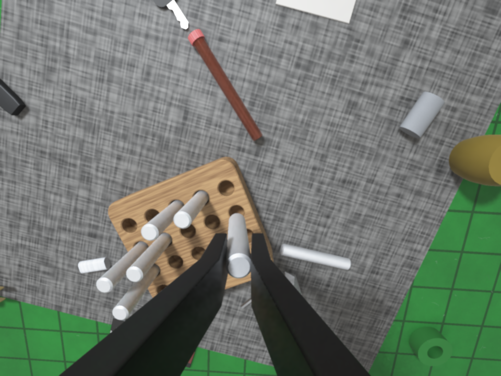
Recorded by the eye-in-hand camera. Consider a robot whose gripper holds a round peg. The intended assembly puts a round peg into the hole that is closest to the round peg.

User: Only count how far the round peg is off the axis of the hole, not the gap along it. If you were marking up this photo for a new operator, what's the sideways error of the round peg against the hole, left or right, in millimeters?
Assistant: Right, 1.5 mm

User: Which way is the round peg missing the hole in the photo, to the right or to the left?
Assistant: It's missing it to the right.

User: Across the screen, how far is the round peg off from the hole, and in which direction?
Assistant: 1.5 mm to the right

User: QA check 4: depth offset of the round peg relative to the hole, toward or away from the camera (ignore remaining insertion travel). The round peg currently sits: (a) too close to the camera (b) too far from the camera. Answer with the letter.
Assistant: a

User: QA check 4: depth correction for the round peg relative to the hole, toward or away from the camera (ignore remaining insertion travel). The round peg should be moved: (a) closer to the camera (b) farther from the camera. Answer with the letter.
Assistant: b

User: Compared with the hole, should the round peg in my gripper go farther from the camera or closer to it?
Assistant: It should go farther from the camera.

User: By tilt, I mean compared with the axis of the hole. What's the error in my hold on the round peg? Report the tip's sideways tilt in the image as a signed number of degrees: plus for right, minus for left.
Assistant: -4°

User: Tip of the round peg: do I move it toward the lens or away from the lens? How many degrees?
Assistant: Toward the lens, 5°

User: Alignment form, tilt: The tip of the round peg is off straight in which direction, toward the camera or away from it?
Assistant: The tip is off straight by 5° away from the camera.
